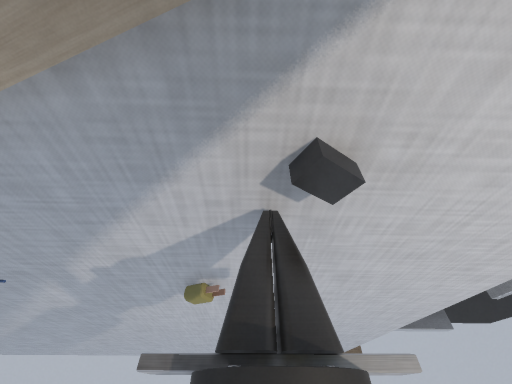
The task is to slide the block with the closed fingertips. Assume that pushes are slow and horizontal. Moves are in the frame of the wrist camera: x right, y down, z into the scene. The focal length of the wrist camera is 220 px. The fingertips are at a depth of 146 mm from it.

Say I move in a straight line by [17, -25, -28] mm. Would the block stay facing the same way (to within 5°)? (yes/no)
no

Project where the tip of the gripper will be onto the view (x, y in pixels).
[305, 173]

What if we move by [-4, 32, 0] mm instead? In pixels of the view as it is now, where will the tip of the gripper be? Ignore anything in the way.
[264, 262]

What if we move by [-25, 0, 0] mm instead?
[232, 215]
